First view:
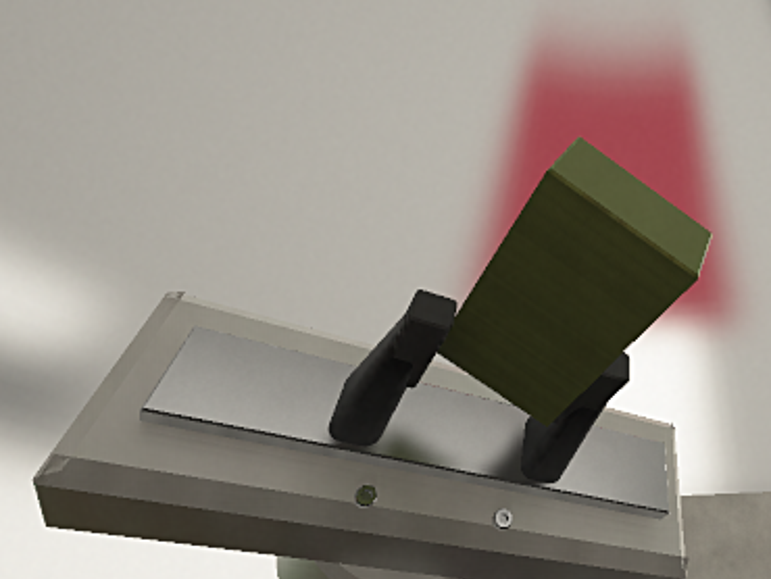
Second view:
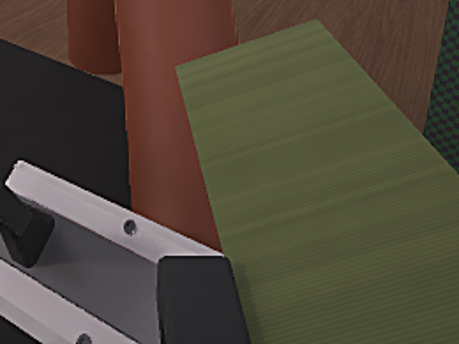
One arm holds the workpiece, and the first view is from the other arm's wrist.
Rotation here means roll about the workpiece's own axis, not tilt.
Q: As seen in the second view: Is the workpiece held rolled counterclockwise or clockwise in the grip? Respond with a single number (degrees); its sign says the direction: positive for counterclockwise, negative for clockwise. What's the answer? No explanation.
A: 21
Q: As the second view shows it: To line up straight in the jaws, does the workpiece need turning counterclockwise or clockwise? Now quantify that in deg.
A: Clockwise, 21°
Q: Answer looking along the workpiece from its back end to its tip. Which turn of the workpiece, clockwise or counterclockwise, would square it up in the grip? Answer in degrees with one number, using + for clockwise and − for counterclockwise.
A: 21
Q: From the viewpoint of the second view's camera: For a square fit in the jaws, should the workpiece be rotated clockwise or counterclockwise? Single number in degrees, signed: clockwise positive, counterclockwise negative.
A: 21
